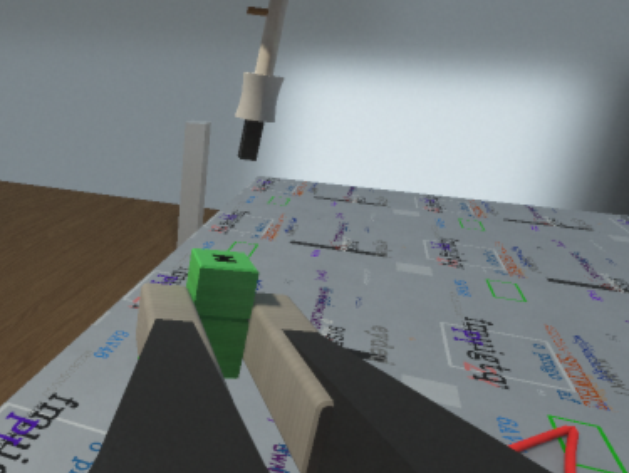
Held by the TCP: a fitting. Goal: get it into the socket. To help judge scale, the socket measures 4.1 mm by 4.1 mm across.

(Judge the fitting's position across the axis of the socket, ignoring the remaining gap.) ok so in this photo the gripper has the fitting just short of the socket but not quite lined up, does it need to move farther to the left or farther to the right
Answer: farther to the left
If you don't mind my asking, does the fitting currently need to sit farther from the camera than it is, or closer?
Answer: closer
